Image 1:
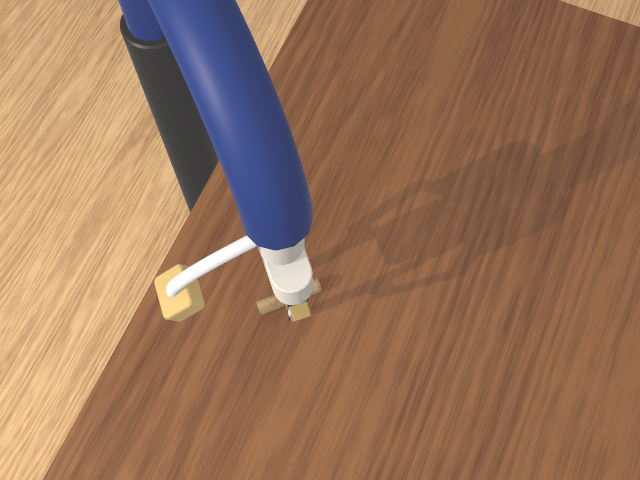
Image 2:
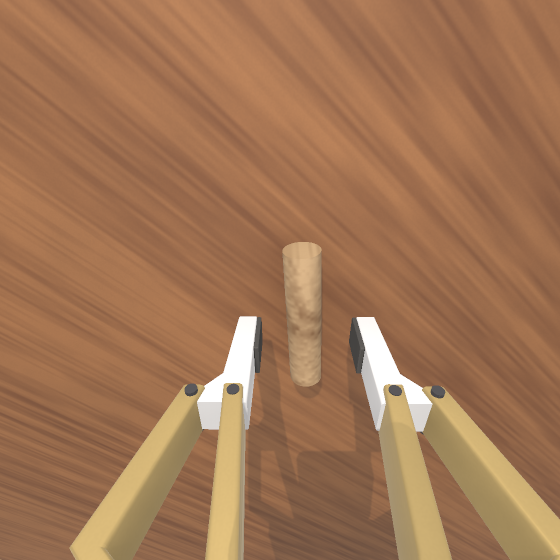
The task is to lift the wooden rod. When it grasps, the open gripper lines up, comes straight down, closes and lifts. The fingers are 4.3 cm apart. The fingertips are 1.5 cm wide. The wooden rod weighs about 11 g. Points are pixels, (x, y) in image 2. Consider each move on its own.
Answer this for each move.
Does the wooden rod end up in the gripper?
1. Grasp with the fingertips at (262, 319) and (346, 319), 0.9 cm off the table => Yes
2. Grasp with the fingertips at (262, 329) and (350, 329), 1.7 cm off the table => No
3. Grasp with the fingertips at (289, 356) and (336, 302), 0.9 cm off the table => No
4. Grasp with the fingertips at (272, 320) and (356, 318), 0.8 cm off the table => Yes
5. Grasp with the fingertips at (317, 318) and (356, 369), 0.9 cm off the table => No
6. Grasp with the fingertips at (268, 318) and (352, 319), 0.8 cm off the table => Yes
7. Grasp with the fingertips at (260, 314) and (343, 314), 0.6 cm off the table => Yes
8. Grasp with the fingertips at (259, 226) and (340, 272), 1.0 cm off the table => No
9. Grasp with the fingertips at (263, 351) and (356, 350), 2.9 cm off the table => No
